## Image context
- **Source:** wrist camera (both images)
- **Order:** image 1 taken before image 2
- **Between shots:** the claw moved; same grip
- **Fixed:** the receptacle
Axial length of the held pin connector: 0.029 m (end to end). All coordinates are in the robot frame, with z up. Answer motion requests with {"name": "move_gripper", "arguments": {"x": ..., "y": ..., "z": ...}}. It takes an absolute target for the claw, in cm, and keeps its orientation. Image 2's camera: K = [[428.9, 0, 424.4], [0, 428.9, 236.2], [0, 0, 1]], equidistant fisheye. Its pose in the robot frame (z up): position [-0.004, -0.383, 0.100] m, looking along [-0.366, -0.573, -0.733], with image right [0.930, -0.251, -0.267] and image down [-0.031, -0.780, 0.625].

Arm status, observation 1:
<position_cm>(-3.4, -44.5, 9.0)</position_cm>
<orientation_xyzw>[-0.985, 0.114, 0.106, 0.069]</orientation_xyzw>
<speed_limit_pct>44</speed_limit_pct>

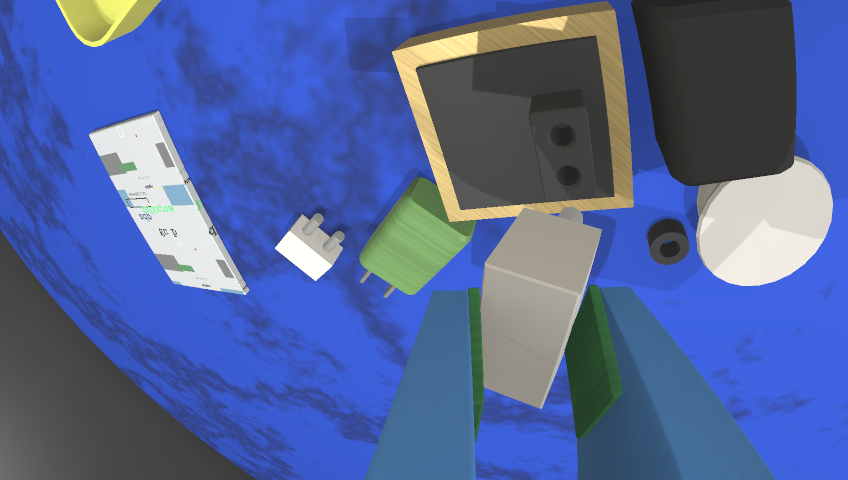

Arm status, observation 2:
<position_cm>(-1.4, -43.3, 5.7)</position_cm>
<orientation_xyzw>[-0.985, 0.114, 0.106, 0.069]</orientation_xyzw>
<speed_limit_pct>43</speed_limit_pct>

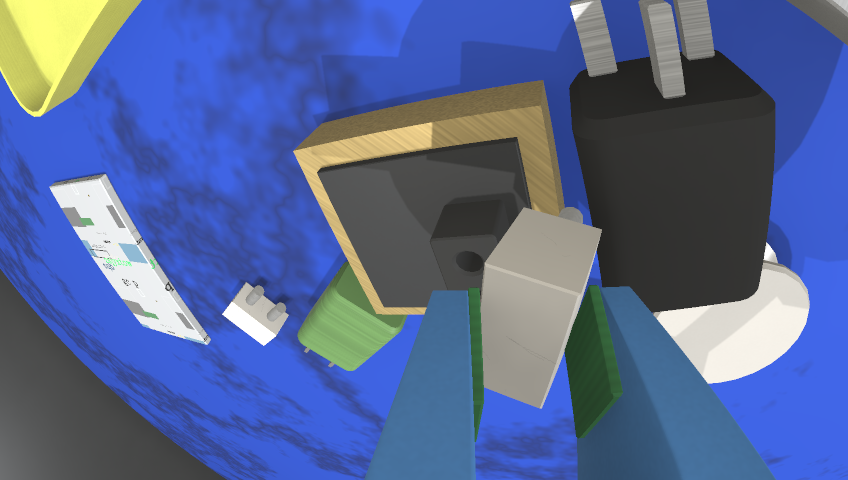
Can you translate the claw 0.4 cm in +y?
{"name": "move_gripper", "arguments": {"x": -1.4, "y": -42.9, "z": 5.7}}
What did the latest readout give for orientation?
[-0.985, 0.114, 0.106, 0.069]
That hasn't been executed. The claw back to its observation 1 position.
{"name": "move_gripper", "arguments": {"x": -3.4, "y": -44.5, "z": 9.0}}
